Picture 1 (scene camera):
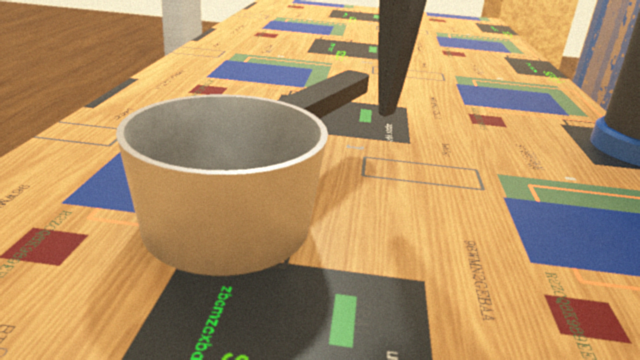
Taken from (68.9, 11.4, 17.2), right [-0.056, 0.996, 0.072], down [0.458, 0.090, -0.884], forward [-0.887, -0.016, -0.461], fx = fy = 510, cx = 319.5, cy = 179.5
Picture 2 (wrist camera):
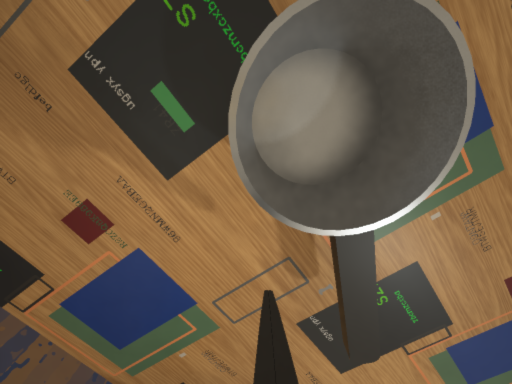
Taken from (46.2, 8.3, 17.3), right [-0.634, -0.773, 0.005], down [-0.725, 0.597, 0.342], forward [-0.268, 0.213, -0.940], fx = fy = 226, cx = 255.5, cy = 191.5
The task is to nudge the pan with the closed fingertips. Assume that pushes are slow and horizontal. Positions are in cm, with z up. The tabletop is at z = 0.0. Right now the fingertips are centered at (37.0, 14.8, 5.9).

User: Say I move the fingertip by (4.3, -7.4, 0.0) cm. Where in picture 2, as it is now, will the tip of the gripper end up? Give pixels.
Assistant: (327, 176)

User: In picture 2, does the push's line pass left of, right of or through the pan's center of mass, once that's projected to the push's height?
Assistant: Through it

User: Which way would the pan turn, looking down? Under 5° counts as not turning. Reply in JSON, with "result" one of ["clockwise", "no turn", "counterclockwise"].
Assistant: {"result": "no turn"}

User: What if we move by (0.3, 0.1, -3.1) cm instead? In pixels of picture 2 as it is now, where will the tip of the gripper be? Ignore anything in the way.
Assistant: (262, 262)

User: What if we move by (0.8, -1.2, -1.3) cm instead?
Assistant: (273, 264)

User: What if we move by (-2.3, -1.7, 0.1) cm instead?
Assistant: (309, 304)

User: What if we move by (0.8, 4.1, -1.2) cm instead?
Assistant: (216, 303)

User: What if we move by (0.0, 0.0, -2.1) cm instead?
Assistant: (266, 273)

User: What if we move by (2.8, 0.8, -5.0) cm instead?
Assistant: (235, 233)

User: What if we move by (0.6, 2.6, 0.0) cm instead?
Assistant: (231, 309)

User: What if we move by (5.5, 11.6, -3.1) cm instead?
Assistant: (112, 296)
